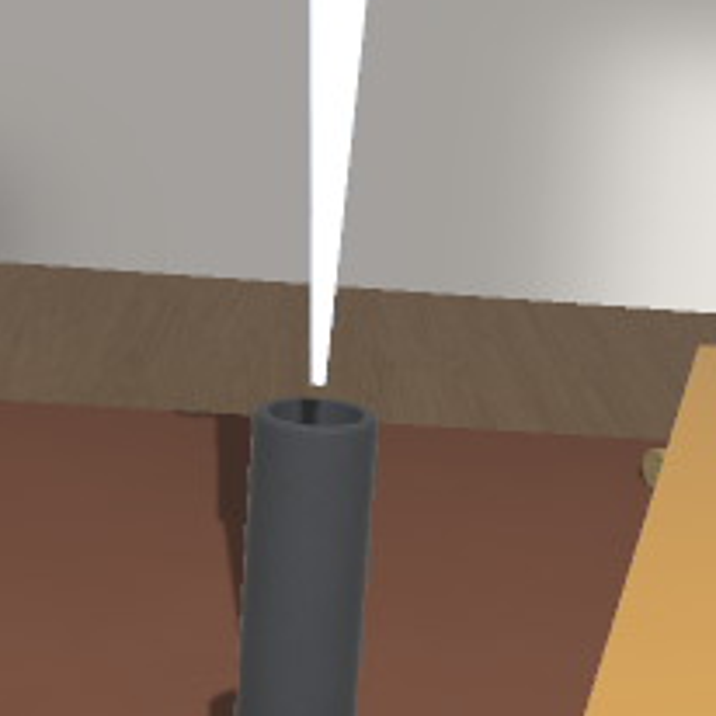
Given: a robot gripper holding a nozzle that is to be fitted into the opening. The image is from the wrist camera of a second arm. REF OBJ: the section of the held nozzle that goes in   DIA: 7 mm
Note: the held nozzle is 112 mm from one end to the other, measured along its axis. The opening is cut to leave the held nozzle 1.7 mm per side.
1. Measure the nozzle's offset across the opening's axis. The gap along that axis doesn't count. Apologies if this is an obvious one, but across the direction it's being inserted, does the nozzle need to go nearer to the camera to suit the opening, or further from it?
further
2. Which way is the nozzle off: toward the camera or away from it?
Toward the camera, 5 mm.
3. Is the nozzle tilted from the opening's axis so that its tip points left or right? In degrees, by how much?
1.0° right
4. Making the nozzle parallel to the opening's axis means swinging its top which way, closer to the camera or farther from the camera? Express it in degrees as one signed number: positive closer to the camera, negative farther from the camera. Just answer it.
20.6
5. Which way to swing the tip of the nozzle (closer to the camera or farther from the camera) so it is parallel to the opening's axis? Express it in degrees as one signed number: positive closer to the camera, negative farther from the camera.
-20.6
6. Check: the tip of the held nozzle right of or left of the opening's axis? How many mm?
0 mm
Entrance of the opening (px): (316, 412)
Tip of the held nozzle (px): (318, 384)
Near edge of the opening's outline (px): (315, 425)
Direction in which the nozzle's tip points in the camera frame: [-0.04, 0.99, -0.10]
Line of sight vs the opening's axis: 74.7°
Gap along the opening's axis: 5 mm
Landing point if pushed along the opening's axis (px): (315, 426)
